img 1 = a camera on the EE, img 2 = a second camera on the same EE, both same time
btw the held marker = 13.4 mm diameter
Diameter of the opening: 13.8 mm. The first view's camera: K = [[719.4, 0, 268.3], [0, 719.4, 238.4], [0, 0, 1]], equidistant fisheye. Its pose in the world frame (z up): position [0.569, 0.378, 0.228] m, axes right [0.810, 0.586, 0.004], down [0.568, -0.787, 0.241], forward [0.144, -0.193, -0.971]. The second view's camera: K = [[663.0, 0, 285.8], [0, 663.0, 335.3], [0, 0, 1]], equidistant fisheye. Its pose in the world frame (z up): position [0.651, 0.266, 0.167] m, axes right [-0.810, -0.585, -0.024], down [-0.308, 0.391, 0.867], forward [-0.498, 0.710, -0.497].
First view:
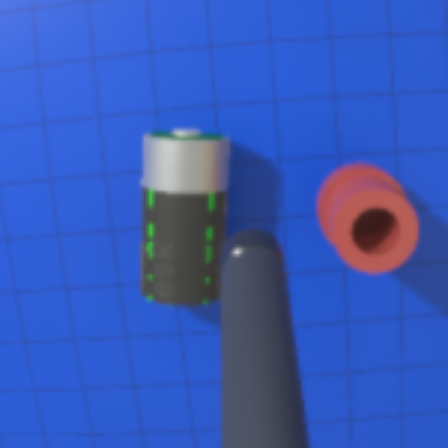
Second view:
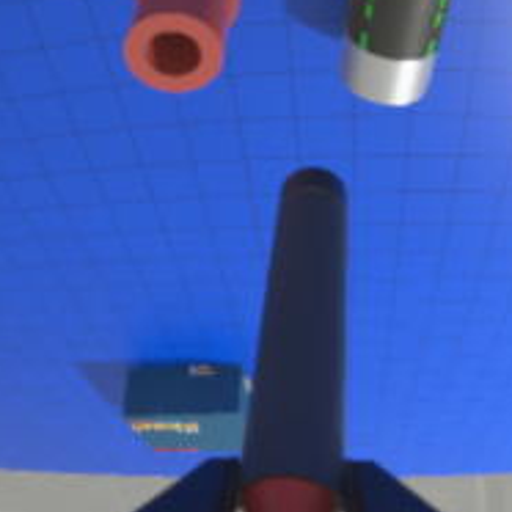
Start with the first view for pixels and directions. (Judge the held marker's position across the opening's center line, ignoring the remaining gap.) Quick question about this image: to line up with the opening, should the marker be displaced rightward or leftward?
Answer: It should be displaced rightward.
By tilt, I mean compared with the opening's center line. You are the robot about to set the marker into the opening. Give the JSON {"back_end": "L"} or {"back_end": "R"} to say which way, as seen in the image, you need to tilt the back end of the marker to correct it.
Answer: {"back_end": "L"}
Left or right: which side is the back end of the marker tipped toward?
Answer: Right
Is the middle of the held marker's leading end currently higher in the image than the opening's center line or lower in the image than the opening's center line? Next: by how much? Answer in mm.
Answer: 5 mm higher
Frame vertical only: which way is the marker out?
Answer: Toward the top
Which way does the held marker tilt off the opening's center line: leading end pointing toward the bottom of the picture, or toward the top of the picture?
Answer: up
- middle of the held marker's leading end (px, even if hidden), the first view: (252, 253)
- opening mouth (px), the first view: (376, 231)
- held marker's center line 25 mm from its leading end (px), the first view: (256, 321)
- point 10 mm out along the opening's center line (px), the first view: (381, 240)
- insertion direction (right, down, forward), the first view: [0.00, -0.24, 0.97]
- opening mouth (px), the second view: (173, 54)
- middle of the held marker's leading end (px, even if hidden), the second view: (313, 193)
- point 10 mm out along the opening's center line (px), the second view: (166, 79)
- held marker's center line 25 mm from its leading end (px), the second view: (307, 272)
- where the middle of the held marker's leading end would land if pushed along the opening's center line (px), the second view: (313, 69)
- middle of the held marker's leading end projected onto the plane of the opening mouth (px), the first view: (255, 214)
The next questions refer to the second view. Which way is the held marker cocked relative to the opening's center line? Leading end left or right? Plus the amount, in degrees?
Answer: 5° right
